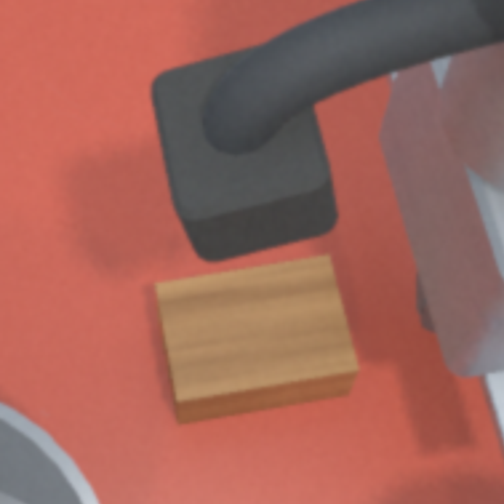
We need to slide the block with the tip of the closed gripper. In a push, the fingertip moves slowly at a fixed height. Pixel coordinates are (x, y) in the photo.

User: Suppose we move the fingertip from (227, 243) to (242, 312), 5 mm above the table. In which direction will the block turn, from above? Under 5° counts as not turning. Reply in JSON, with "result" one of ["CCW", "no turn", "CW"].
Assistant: {"result": "no turn"}
